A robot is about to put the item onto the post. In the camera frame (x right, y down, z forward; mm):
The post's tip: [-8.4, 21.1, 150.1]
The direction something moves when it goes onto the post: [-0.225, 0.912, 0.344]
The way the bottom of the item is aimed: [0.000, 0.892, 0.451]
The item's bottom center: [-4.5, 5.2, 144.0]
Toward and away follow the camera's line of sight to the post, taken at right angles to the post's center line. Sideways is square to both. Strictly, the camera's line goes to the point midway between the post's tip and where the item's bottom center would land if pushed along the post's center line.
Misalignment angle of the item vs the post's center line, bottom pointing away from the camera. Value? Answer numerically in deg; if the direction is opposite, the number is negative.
7.1
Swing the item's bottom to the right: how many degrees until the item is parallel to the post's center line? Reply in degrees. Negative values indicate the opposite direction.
-12.5
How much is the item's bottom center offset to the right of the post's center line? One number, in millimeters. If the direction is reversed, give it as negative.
0.0
